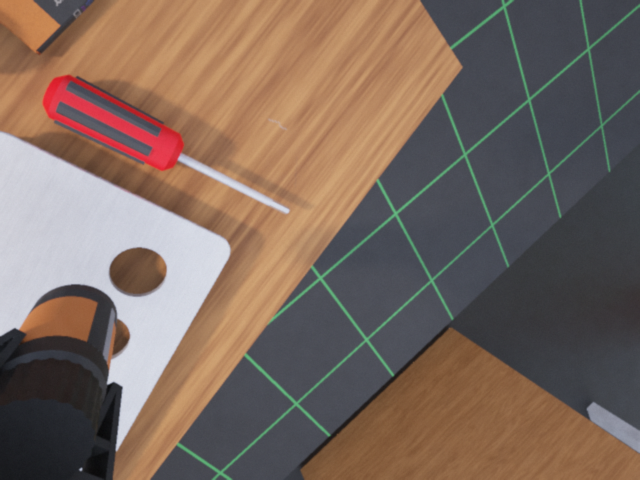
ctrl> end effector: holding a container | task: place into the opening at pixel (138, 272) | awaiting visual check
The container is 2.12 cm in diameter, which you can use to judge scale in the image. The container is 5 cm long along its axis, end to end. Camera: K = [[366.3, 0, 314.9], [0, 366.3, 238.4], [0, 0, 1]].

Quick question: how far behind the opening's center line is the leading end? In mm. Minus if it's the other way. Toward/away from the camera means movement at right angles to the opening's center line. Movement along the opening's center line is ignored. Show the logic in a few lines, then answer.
Leading end at (76, 315), opening at (138, 272)
Gap along the axis ≈ 45.5 mm
Pushed straight in, it lands at (95, 263)
Its miss has a component of 4.0 px toward the viewer
Scale that way ≈ 2.31 px/mm
Offset = 4.0 / 2.31 = 1.7 mm
Answer: -1.7
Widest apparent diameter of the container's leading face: 70 px
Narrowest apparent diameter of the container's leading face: 53 px
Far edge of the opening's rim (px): (133, 296)
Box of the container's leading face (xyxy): [40, 287, 110, 341]
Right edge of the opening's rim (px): (166, 275)
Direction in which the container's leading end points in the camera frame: [-0.40, -0.28, 0.87]
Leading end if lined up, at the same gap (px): (136, 324)
